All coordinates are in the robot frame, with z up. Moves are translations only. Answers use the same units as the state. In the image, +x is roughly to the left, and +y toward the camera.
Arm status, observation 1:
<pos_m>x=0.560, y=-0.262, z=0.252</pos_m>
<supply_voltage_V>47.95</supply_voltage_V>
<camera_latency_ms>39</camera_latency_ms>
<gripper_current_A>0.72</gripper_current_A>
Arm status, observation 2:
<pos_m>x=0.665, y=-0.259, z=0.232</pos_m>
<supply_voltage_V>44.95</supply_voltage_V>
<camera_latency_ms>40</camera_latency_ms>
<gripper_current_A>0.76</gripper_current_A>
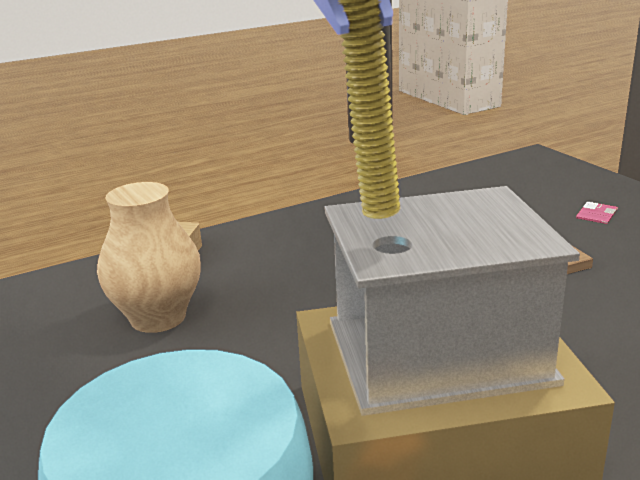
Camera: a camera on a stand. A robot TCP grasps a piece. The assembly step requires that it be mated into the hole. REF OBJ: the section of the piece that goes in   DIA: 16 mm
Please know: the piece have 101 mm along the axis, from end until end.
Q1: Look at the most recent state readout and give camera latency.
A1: 40 ms
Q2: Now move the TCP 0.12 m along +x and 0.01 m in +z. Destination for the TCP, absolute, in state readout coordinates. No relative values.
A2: x=0.785, y=-0.259, z=0.242
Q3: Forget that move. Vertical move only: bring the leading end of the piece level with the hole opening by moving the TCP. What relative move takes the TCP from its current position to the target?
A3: x=0.000, y=0.000, z=-0.017
